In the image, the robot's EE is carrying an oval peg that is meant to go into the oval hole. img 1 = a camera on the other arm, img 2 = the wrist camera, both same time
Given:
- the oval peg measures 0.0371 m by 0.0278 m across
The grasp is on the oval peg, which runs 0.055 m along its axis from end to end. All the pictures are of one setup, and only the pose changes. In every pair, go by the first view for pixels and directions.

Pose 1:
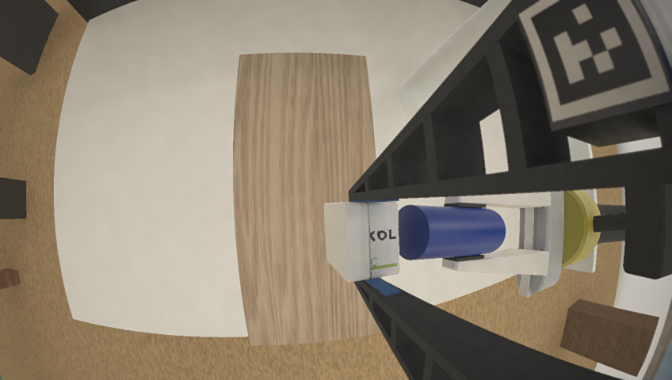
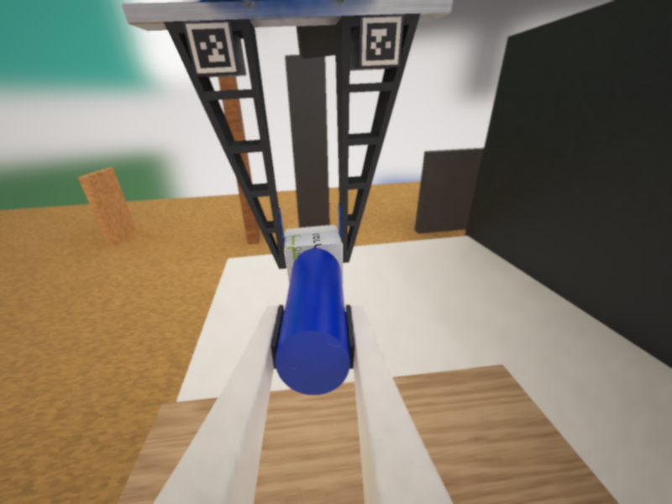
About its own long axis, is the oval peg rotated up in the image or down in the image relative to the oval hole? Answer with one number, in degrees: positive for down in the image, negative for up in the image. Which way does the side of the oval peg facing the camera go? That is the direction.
-3
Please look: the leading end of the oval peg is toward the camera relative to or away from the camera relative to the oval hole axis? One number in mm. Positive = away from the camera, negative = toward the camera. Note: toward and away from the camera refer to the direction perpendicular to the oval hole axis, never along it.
-7
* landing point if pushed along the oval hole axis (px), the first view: [385, 235]
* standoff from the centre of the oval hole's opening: 12 mm

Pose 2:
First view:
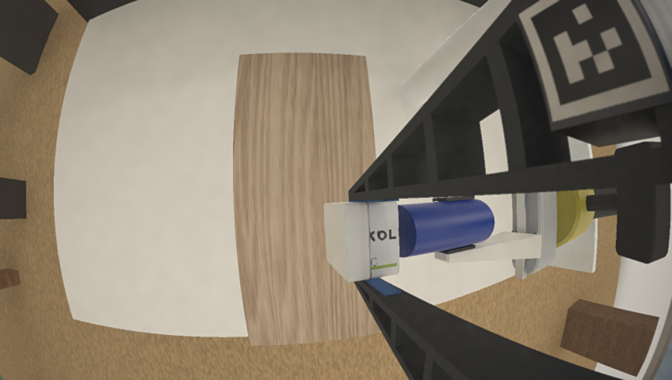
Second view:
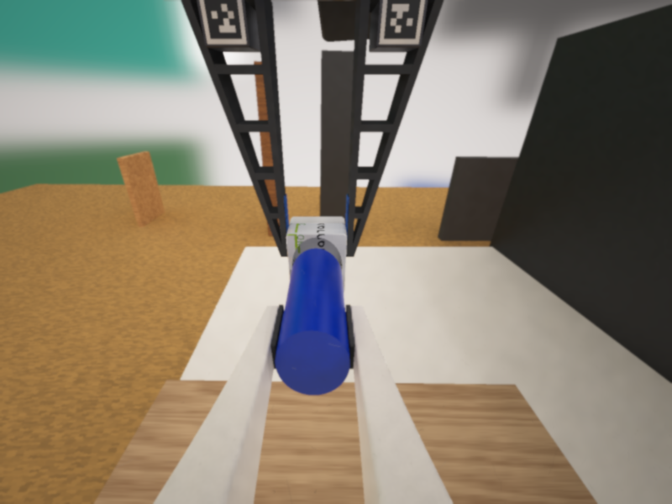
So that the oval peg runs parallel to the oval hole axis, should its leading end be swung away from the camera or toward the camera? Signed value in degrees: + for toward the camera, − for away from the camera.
0
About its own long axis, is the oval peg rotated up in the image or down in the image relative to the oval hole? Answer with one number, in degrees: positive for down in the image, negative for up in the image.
0
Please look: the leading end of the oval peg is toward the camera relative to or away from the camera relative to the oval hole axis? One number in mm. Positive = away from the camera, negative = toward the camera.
0
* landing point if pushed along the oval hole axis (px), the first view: [379, 233]
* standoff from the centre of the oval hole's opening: 11 mm

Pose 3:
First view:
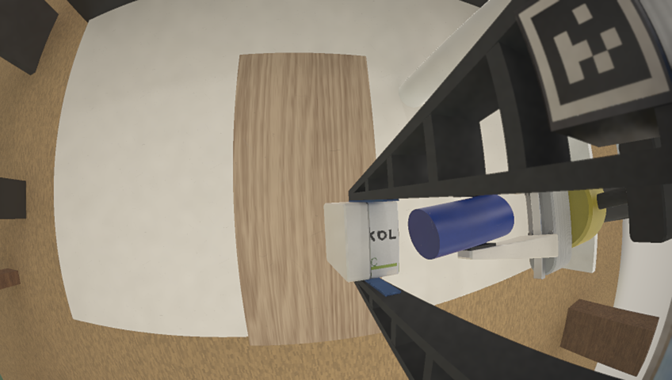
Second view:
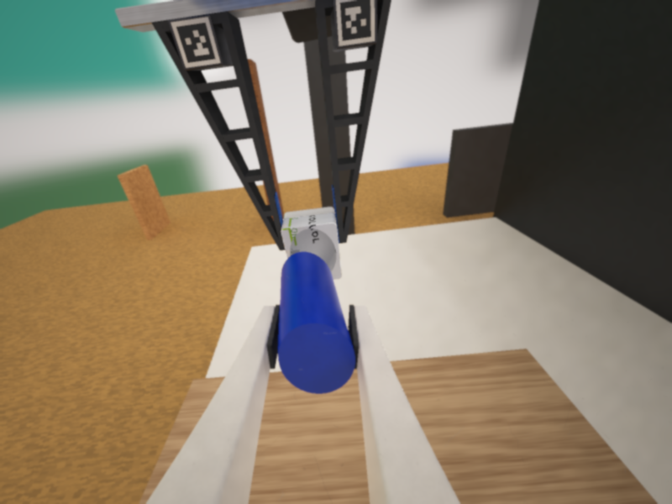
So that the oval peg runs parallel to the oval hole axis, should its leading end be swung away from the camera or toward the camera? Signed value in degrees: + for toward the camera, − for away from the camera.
6
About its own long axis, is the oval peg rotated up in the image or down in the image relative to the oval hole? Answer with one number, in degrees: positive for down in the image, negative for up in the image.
9
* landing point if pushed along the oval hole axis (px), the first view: [380, 239]
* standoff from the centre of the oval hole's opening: 25 mm

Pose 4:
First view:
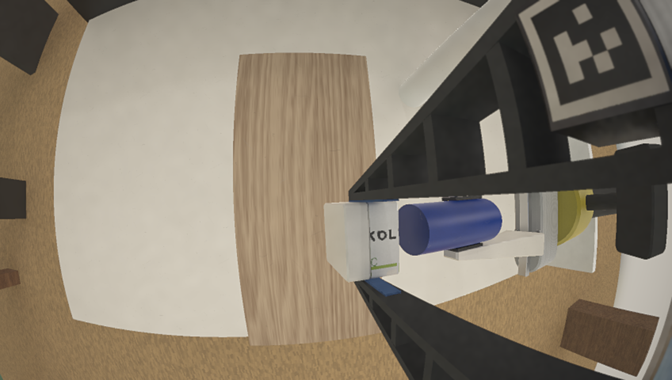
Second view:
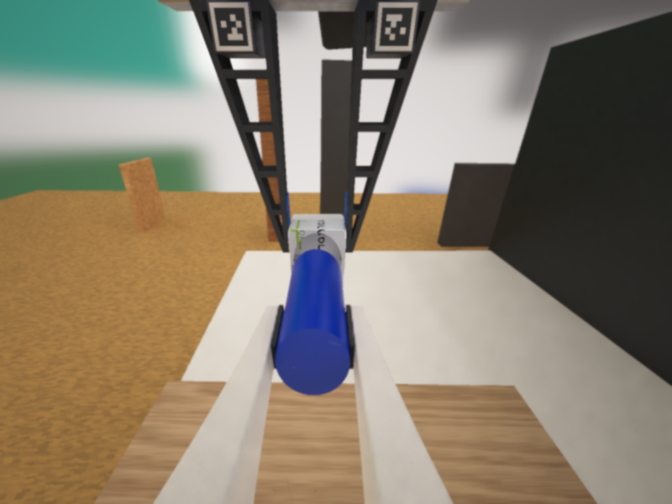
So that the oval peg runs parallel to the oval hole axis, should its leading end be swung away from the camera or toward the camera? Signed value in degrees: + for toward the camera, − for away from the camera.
0
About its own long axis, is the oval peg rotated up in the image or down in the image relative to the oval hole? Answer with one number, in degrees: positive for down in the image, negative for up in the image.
0
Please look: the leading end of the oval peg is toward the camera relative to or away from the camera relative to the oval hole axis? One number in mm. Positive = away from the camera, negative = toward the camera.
0
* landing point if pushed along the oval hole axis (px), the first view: [379, 233]
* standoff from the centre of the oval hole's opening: 18 mm

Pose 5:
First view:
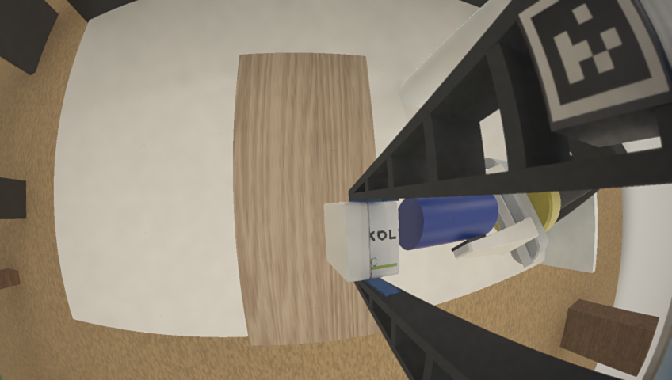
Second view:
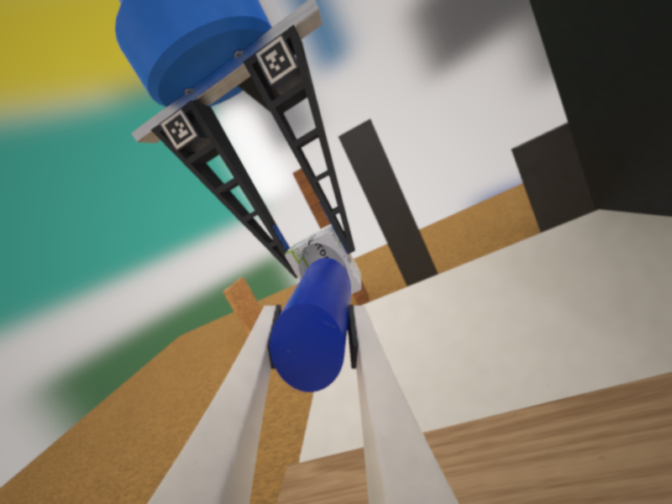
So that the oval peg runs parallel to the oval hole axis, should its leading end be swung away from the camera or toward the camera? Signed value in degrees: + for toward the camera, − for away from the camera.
2
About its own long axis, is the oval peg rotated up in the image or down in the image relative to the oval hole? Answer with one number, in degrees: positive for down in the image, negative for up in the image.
-30
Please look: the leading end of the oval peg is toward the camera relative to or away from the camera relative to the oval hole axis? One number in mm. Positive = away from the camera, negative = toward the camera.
4
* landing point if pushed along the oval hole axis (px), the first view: [376, 227]
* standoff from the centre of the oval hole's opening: 19 mm
